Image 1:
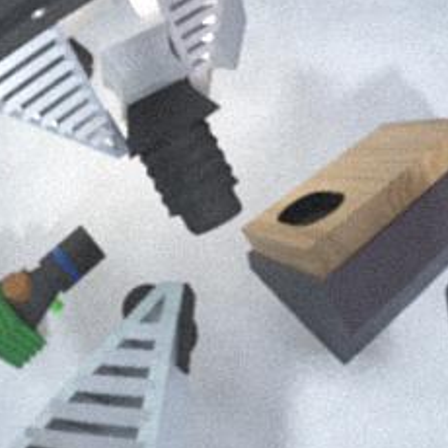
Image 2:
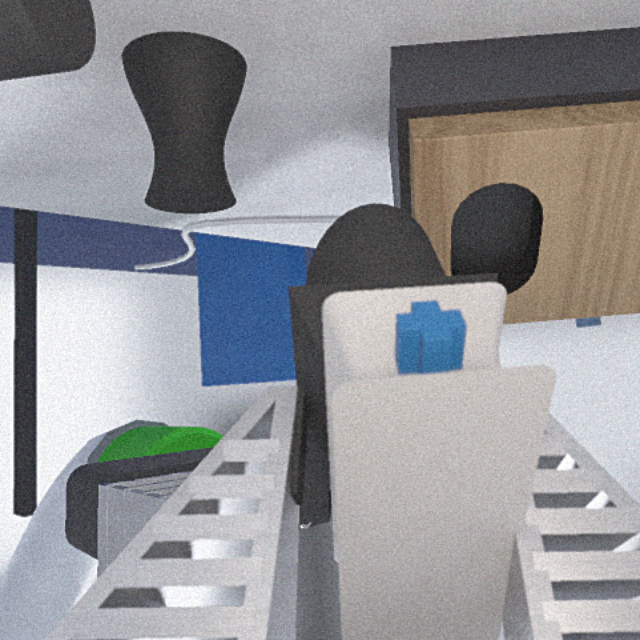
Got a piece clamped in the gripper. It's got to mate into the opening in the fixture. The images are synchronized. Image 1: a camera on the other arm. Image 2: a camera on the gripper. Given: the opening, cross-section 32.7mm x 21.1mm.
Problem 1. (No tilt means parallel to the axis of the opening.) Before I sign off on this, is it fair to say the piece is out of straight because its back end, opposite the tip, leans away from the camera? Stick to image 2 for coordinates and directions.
No
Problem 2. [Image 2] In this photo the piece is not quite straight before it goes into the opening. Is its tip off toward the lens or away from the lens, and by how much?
Away from the lens, 5.3°
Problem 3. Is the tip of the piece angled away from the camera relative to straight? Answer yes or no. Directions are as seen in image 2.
yes
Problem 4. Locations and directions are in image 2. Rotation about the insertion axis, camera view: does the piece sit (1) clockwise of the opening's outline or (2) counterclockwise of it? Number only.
1
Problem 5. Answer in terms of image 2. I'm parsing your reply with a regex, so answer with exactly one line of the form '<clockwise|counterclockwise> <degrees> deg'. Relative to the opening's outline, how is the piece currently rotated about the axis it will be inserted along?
clockwise 4.9 deg
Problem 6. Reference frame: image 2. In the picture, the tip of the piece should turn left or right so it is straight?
right
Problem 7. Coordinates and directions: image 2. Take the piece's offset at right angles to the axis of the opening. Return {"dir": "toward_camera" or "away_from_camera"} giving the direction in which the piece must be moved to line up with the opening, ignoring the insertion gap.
{"dir": "away_from_camera"}
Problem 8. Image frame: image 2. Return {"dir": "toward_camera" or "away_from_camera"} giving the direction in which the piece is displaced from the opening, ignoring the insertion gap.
{"dir": "toward_camera"}
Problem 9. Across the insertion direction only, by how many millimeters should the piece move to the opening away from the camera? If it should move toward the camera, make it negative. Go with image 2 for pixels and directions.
+11 mm
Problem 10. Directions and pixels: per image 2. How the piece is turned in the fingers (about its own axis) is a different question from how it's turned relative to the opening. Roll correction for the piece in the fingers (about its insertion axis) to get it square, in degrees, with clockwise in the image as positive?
-2.4°
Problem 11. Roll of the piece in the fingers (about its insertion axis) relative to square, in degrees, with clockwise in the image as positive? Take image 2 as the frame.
2.4°
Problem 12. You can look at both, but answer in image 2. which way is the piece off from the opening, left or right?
left
